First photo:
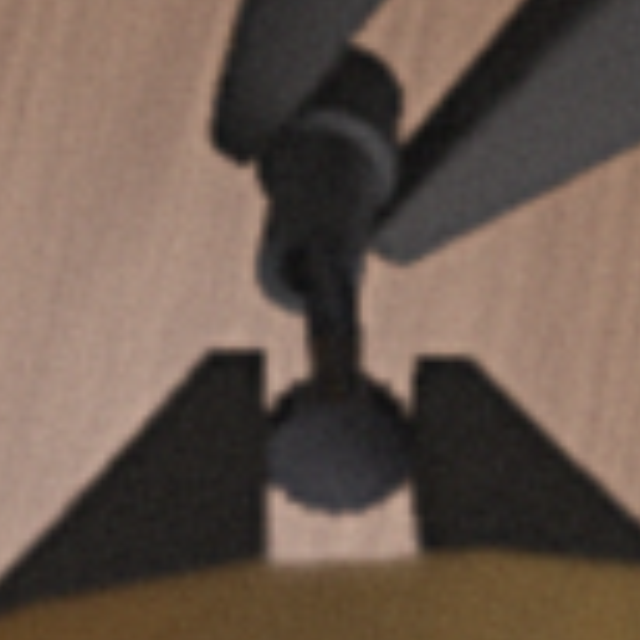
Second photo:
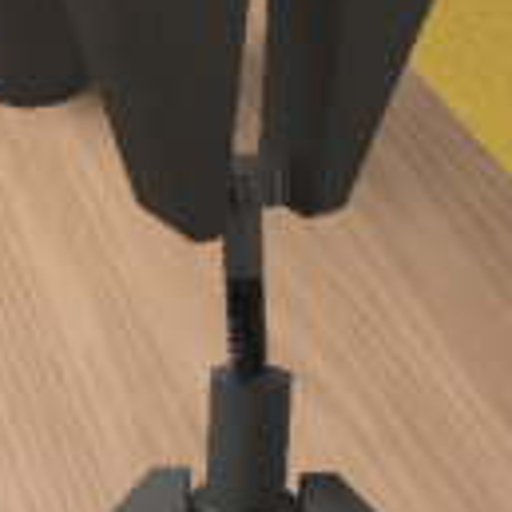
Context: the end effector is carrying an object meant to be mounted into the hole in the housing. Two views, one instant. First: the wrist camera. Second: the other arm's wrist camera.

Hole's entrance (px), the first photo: [308, 273]
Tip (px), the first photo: [331, 262]
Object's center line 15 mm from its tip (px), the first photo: [336, 401]
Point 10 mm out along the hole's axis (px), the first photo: [294, 360]
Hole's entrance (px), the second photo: [251, 374]
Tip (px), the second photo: [248, 373]
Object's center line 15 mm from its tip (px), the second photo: [241, 223]
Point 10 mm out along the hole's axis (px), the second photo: [256, 275]
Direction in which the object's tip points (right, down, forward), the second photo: [0.05, 0.96, 0.26]
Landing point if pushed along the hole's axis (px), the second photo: [248, 381]
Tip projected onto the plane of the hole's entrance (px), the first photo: [332, 256]
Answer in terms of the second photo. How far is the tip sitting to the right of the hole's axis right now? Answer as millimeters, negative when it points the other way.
0
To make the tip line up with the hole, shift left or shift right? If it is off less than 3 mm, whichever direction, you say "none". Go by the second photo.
none
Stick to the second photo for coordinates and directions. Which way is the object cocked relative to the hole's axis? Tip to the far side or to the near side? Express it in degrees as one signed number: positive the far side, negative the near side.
3.8
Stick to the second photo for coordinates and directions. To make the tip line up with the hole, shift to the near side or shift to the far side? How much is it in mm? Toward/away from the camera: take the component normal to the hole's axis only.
2 mm to the far side
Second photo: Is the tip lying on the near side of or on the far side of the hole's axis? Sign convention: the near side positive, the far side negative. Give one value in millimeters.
2
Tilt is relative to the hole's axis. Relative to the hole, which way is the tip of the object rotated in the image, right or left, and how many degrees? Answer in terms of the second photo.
Right, 5.2 degrees
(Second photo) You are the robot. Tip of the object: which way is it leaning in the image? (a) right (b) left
a
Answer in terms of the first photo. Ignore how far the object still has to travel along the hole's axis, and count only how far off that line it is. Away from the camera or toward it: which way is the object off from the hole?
toward
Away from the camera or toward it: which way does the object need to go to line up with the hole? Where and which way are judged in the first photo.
away
